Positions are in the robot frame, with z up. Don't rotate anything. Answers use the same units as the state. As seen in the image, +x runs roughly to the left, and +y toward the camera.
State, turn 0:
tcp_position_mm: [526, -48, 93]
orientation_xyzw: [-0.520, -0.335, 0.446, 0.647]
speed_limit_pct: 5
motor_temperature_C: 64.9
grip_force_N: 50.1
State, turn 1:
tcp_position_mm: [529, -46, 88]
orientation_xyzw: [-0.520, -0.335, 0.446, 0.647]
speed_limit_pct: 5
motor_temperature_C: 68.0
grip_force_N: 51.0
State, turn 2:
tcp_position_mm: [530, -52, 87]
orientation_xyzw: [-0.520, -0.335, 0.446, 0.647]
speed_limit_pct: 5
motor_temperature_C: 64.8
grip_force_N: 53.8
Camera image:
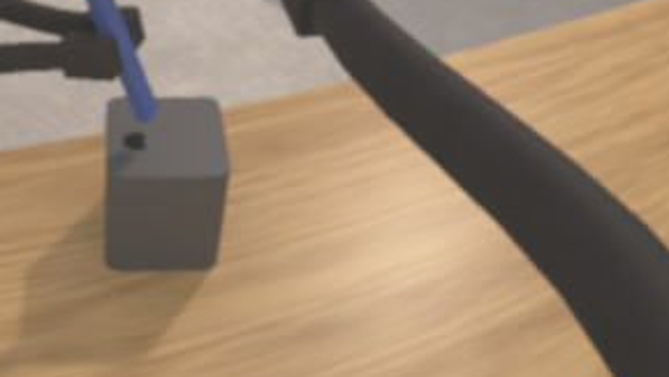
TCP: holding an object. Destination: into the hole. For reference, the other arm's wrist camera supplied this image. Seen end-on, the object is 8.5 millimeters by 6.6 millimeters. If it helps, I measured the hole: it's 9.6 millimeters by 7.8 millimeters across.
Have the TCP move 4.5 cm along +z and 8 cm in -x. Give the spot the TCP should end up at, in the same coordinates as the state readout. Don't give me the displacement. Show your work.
Now at [530, -52, 87]
Move by [-80, 0, 45]
x: 530 - 80 = 450
y: -52 + 0 = -52
z: 87 + 45 = 132
So: [450, -52, 132]
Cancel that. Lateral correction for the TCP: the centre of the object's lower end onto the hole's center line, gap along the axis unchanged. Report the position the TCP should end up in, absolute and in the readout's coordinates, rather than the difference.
[534, -51, 87]
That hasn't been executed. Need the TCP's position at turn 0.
[526, -48, 93]
